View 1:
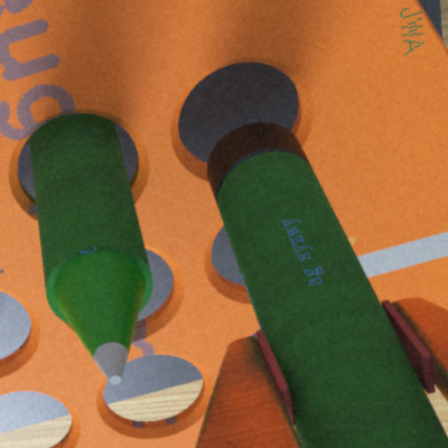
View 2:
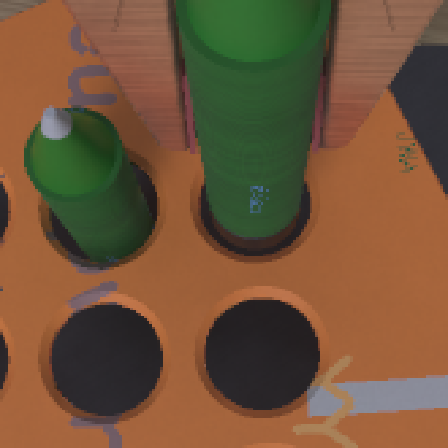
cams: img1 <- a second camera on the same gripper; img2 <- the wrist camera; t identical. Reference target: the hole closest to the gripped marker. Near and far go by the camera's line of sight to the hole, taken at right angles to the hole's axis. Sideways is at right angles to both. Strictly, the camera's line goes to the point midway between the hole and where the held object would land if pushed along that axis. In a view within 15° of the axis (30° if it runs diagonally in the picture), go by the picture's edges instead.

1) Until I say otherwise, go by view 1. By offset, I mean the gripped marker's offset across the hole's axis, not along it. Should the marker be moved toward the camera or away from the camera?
toward the camera
